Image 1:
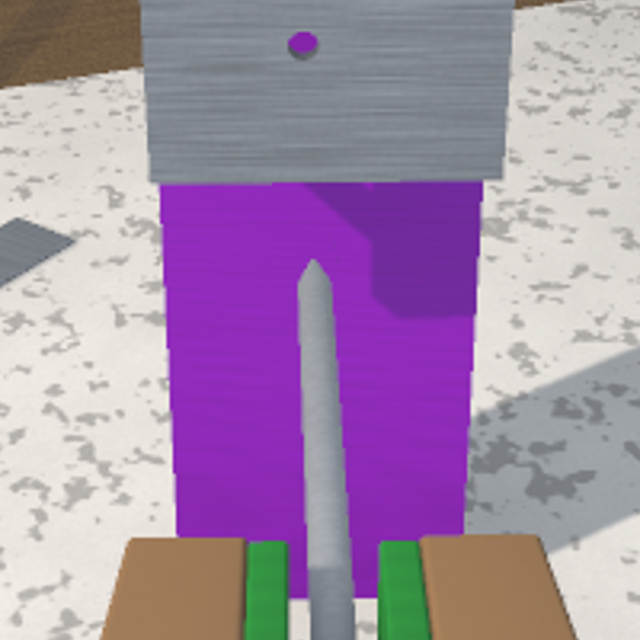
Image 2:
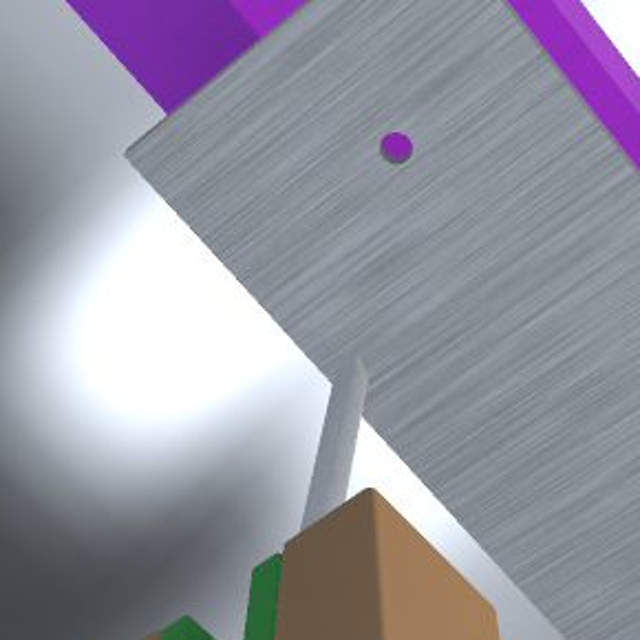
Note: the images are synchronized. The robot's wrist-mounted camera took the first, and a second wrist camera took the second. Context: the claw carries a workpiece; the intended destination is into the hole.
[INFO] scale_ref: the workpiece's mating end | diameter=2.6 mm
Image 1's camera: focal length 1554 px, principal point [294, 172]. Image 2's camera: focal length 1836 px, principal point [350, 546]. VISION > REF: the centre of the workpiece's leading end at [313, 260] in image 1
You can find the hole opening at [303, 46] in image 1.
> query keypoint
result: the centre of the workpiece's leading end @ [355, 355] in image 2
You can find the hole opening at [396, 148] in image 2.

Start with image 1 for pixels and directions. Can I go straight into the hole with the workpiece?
Yes. It's lined up and straight, so push it straight in.

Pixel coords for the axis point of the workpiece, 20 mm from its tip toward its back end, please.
[321, 411]

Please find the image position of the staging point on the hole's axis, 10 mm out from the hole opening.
[305, 85]

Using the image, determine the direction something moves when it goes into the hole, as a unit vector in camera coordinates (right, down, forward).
[-0.02, -0.46, 0.89]

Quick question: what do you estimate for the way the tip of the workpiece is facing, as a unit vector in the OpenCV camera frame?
[-0.02, -0.46, 0.89]

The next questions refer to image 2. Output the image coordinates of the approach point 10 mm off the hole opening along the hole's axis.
[387, 187]

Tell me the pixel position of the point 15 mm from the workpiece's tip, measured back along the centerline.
[335, 453]

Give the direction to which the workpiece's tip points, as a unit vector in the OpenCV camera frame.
[0.10, -0.54, 0.83]

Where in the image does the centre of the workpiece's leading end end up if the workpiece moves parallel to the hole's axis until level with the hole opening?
[397, 148]

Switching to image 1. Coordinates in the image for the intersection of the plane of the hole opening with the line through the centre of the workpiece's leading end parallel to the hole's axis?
[301, 45]
